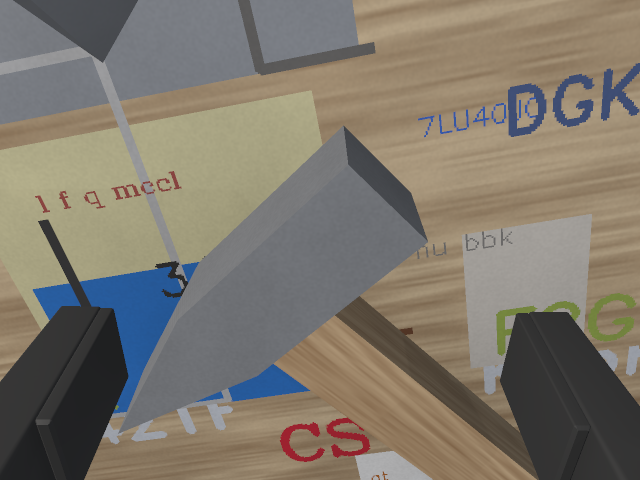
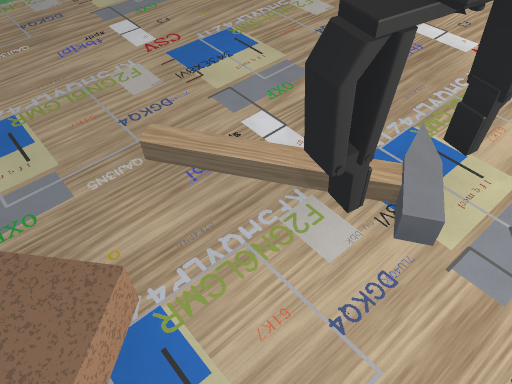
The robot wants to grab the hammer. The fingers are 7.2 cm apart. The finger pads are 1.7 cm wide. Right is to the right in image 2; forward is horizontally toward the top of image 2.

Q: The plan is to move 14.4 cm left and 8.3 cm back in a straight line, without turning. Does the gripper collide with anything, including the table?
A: Yes.
